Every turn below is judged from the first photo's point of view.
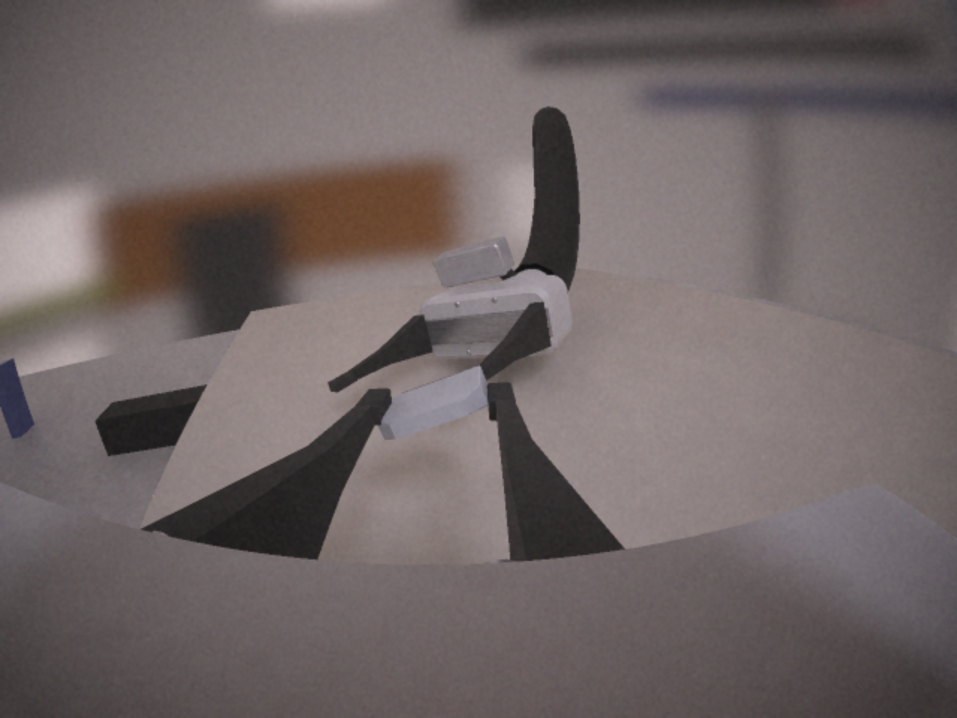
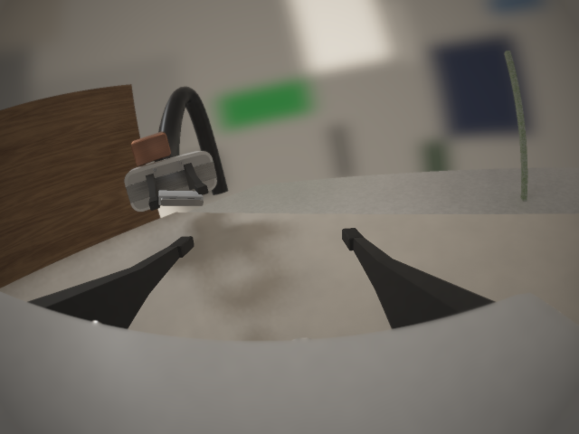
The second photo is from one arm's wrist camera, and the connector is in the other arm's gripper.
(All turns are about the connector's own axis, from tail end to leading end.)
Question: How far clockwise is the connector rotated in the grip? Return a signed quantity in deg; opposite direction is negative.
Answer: -17
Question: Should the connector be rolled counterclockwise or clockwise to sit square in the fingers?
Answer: Clockwise
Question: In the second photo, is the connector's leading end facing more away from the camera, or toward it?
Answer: Toward
